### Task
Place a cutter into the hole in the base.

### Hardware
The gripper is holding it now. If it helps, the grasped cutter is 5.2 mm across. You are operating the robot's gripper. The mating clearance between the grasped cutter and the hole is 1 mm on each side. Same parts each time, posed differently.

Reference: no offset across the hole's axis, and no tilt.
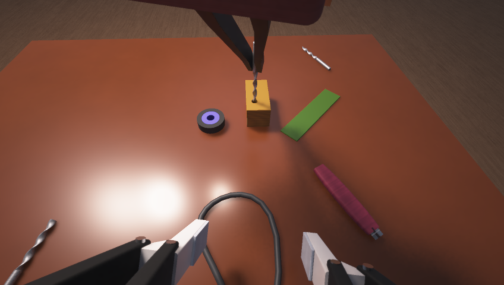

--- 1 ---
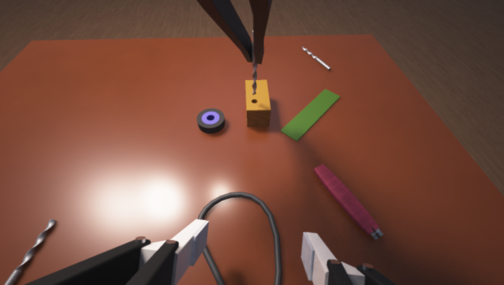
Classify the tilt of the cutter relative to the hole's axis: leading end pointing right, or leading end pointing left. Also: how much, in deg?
0.0 degrees
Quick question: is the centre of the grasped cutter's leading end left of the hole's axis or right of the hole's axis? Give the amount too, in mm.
0.6 mm left
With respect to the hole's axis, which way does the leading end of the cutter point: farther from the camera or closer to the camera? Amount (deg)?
0.0 degrees
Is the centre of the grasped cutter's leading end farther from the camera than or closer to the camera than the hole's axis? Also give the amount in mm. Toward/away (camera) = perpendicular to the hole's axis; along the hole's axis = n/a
2.3 mm closer

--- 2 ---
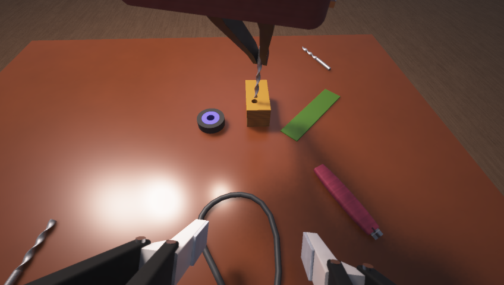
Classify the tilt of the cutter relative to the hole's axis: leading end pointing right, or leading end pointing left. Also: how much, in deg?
4.7 degrees left
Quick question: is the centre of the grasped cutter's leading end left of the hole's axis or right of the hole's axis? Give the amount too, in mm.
1.1 mm right
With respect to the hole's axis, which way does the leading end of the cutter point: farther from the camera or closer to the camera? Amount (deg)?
11.4 degrees closer
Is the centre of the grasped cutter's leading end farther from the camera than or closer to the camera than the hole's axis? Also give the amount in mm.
0.7 mm closer
